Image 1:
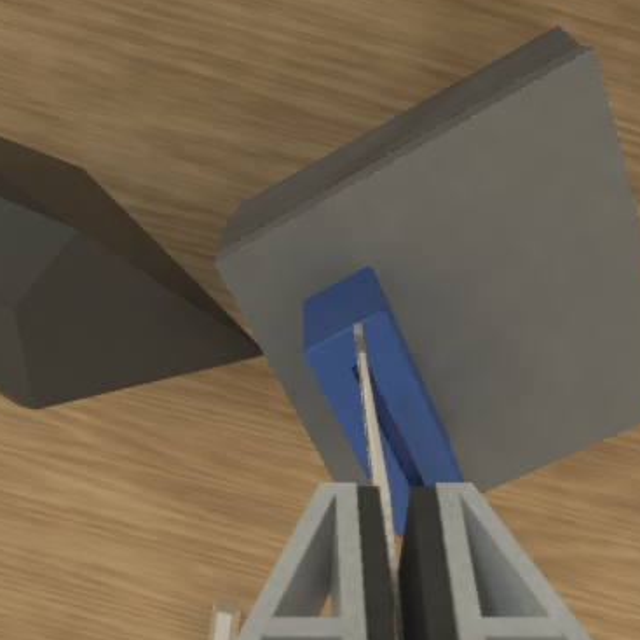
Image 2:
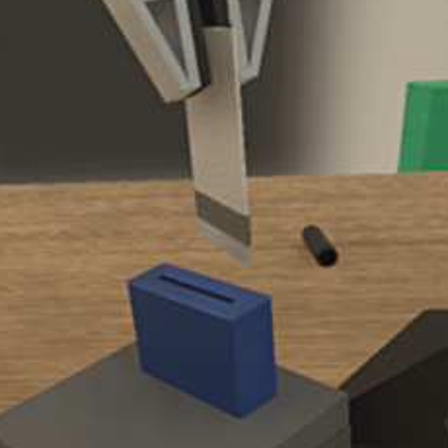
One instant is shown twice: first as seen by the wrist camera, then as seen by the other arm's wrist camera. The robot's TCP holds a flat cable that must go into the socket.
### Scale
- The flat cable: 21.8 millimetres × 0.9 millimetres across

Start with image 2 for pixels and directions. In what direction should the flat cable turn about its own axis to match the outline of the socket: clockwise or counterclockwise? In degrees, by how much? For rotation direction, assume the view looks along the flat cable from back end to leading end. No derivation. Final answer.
19° counterclockwise
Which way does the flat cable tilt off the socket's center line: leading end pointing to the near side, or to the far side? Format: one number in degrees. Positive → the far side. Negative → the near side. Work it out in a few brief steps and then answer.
Leading end at (224, 248)
30 mm back along its center line: (210, 97)
If it were straight, that would be at (210, 97)
The difference has a component of 0.3 px to the far side
At about 1.14 px/mm, that's 0.3 / 1.14 = 0.3 mm
Its back end leans asin(0.3 / 30) = 1° that way, so its leading end points to the near side
=> -1
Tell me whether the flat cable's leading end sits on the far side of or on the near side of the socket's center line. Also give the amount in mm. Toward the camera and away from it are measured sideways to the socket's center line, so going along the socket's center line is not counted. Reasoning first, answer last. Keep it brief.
Image 2: leading end at (224, 248), socket at (194, 287)
Image 1: leading end at (366, 409), socket at (392, 435)
Let g be the gap along the axis, d the offset away from image 2's camera, and s the offset to the right in image 2
s ≈ 6.9 mm
In image 2 it looks 7.0 mm out along the axis: 0.9 g + 0.43 d - 0.01 s = 7.0
In image 1 it looks -3.9 mm out along the axis: 0.42 g + 0.78 d - 0.47 s = -3.9
Solving: g = 11.1 mm, d = -6.8 mm
=> 6.8 mm to the near side
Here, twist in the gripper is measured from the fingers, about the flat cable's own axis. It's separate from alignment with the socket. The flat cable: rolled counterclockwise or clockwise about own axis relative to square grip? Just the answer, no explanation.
Counterclockwise
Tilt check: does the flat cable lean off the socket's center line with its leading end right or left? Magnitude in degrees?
0°
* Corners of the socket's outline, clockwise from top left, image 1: (351, 368), (365, 361), (429, 495), (416, 501)
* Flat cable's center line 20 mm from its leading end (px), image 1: (378, 483)
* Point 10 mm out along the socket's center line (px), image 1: (399, 465)
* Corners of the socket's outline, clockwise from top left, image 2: (156, 277), (163, 274), (237, 298), (230, 302)
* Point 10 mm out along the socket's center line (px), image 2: (189, 245)
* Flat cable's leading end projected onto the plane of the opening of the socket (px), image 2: (228, 297)
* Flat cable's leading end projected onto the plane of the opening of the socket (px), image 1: (361, 378)
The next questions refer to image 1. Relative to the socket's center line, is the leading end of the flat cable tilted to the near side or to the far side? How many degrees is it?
0°
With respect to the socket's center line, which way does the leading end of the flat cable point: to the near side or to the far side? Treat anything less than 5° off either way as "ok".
ok
